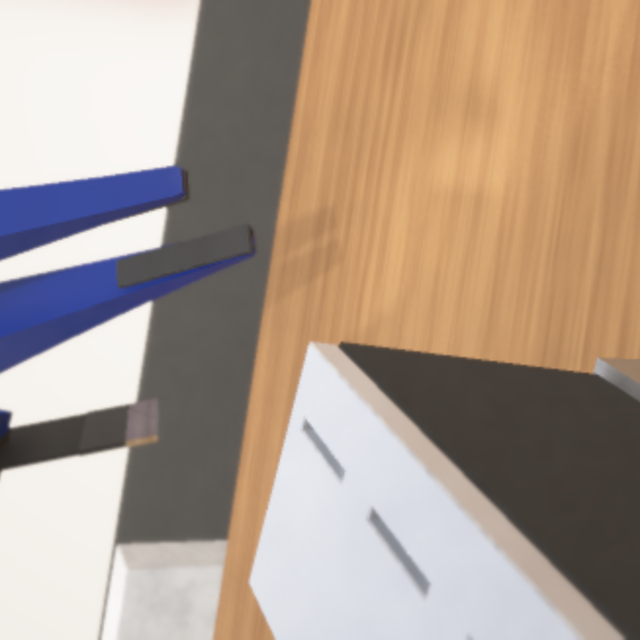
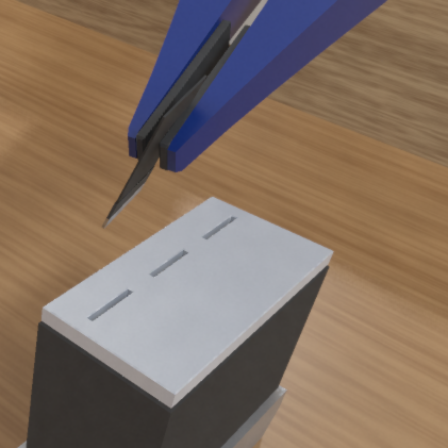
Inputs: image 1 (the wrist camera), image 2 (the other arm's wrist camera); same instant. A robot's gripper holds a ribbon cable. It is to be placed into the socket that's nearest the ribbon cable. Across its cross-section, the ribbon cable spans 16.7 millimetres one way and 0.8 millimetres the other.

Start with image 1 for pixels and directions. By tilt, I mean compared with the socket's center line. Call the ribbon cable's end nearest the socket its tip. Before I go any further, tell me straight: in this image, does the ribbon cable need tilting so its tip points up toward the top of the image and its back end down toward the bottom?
No
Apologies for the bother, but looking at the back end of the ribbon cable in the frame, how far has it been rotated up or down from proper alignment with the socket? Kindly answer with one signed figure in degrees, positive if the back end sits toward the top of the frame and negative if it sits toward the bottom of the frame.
-15.3°
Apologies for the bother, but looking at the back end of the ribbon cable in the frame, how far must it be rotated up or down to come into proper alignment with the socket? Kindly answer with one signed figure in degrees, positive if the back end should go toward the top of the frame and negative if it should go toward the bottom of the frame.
+15.3°
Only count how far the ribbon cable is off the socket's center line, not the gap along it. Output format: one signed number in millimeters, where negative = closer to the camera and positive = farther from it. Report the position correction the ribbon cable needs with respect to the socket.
4.1
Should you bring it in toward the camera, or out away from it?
Out away from it
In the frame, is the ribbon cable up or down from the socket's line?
It's up from the line in the frame.
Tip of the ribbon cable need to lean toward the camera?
No
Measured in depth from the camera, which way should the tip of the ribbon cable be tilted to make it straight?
Away from the camera
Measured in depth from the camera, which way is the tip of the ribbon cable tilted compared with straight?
Toward the camera
